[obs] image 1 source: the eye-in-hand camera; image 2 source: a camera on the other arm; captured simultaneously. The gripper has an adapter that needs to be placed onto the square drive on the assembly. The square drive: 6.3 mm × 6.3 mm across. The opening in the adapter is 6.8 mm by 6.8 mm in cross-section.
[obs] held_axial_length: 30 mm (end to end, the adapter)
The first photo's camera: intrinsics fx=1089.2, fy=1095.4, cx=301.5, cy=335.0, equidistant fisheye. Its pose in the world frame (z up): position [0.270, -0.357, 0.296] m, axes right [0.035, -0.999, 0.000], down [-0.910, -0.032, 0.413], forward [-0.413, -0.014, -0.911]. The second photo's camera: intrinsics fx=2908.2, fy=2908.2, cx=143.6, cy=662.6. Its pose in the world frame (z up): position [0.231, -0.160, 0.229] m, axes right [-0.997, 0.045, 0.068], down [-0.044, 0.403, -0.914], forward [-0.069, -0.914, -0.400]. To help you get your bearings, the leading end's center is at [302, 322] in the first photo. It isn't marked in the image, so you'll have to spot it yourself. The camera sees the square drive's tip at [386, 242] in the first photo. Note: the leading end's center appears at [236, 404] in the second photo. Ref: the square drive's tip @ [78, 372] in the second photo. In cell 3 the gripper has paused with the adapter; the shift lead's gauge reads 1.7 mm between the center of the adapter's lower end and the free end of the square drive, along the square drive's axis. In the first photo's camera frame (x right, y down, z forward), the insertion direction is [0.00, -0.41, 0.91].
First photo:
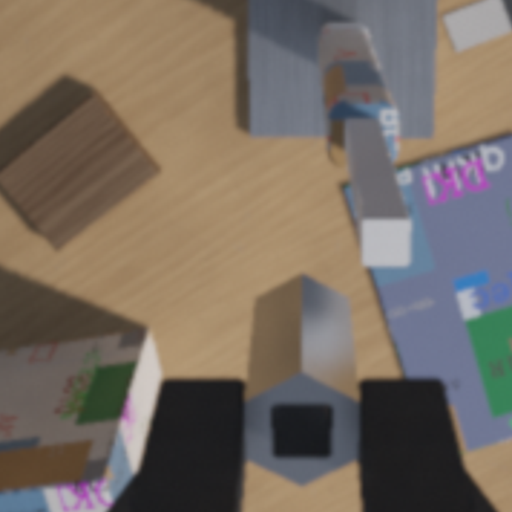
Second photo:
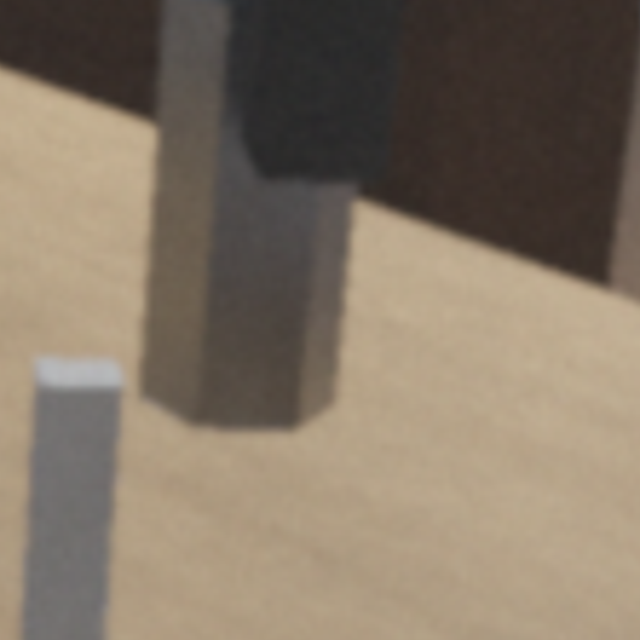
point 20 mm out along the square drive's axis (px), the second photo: [95, 109]
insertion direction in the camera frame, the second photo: [-0.07, 0.91, 0.40]
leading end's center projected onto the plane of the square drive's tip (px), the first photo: [302, 317]
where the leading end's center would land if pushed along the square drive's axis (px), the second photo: [234, 426]
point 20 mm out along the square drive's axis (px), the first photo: [398, 301]
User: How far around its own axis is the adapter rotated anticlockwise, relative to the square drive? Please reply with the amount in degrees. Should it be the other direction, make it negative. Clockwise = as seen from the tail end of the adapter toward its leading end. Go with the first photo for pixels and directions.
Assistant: 0
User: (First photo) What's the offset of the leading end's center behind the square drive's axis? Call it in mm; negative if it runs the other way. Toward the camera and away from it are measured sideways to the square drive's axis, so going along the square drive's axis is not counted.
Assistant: 9.4
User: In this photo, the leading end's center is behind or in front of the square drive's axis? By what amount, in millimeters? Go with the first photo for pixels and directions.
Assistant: behind, 9.4 mm
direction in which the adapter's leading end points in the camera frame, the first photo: [0.00, -0.41, 0.91]
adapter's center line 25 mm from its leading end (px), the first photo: [302, 411]
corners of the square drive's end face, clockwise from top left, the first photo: [362, 219], [411, 220], [409, 265], [361, 265]
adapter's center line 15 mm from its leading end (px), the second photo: [253, 200]
